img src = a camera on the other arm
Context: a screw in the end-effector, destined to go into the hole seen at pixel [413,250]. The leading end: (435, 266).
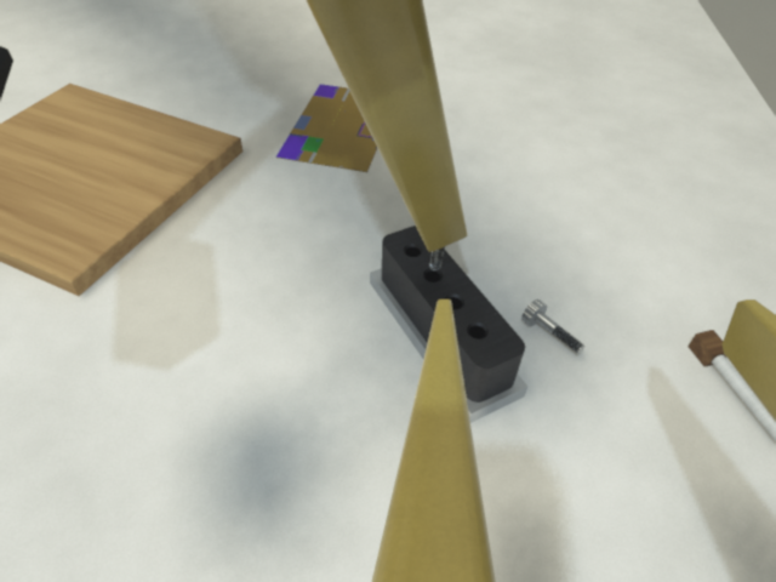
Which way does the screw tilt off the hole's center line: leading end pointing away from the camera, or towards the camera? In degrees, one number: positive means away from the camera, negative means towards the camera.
4
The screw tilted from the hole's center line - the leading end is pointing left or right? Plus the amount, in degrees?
Left, 3°
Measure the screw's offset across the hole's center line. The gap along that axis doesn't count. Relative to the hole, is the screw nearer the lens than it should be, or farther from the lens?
Nearer
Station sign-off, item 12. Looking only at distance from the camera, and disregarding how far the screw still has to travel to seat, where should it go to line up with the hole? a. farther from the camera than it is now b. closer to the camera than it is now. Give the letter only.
a
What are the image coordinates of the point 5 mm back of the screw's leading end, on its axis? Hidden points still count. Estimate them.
(436, 258)
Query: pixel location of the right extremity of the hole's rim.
(420, 251)
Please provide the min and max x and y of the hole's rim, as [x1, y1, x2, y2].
[405, 245, 420, 255]
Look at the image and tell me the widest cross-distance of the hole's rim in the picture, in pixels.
15 px
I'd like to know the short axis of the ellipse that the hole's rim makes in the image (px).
10 px
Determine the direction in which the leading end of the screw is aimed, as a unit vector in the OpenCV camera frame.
[-0.07, 0.61, 0.79]
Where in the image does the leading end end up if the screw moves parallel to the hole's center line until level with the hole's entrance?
(434, 269)
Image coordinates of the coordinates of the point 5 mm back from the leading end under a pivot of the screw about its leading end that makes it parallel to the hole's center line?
(436, 257)
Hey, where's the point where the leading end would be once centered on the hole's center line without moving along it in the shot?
(413, 246)
